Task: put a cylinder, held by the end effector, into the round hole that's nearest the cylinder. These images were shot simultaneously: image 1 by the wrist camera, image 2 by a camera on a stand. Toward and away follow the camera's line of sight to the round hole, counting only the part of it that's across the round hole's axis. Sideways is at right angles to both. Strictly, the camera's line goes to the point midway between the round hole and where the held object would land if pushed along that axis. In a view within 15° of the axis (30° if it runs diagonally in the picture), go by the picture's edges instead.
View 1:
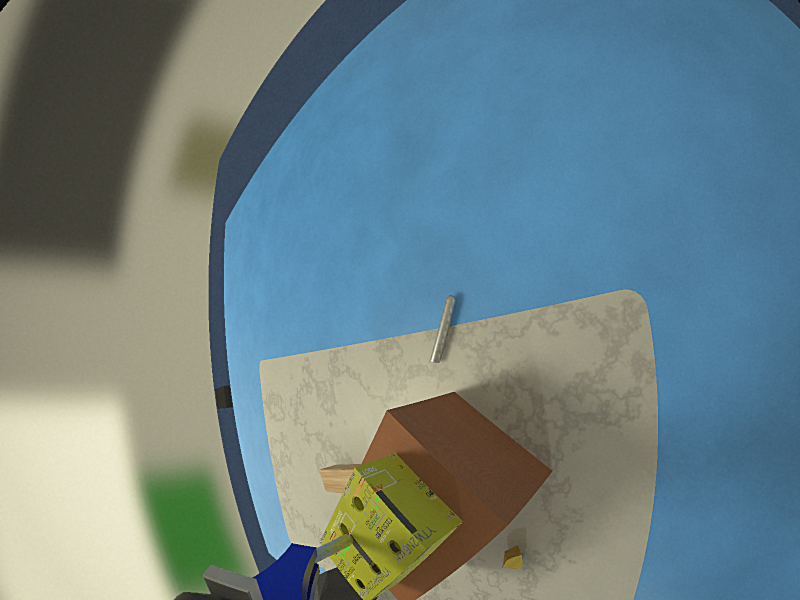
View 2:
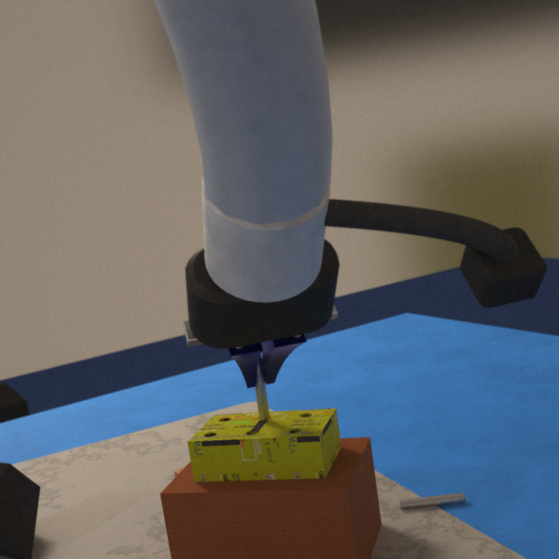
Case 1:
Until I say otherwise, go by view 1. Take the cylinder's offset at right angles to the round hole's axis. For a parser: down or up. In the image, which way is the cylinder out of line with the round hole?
down

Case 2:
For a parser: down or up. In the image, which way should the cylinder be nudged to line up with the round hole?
up

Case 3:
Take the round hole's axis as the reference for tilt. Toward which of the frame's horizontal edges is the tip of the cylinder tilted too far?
Toward the top edge

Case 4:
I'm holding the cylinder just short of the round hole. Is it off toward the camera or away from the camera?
It's off toward the camera.
